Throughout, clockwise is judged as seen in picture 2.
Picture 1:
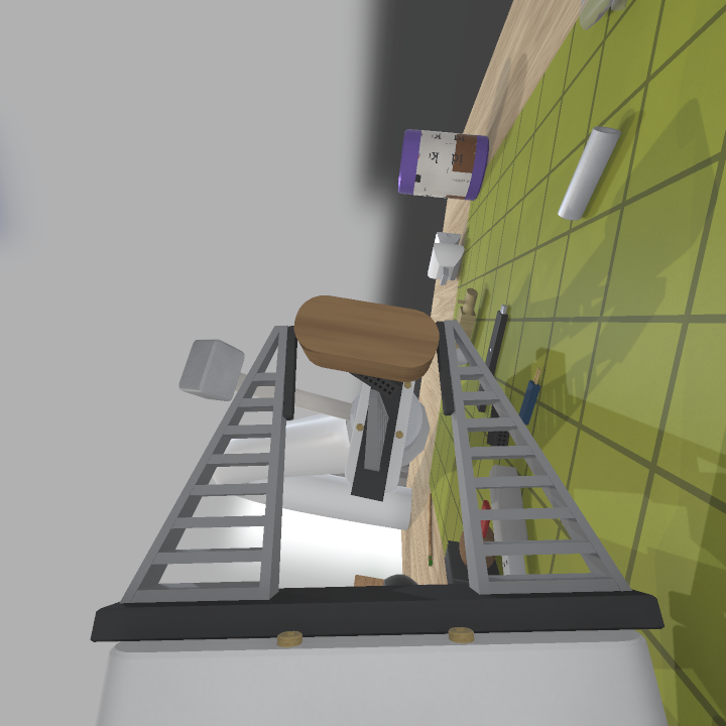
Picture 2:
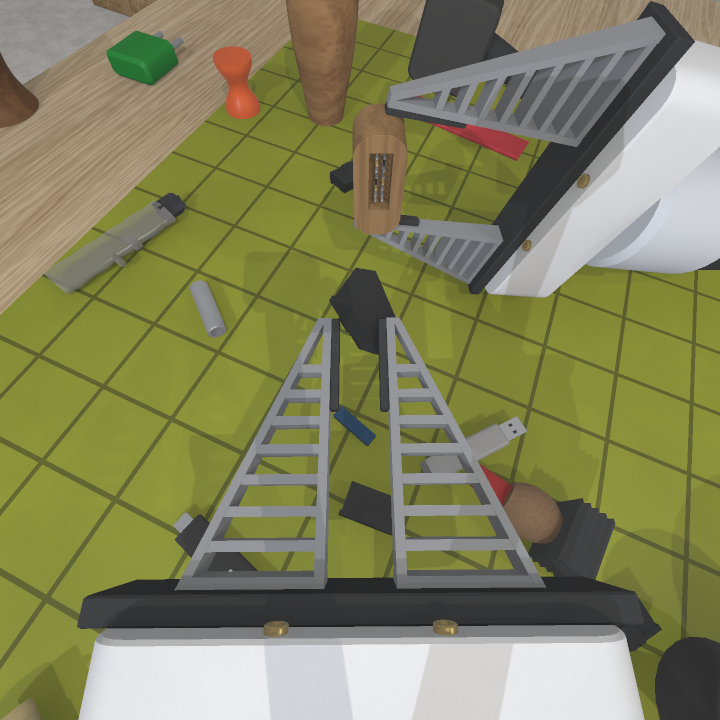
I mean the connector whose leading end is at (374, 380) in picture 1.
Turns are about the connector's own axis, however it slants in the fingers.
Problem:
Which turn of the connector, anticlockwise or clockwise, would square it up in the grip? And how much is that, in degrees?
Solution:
clockwise, 24°
